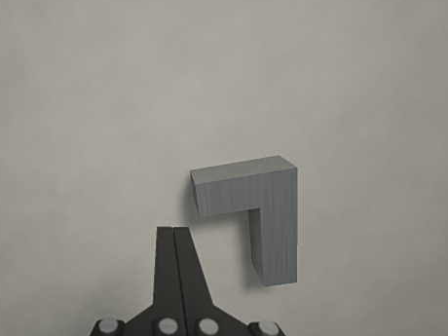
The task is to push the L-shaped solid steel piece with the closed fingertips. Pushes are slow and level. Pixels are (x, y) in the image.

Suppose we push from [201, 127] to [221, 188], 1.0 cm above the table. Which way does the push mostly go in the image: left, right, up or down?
down

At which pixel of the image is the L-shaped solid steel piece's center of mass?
[257, 212]

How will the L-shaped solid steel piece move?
It slides, and turns counterclockwise by about 10° (seen from above).
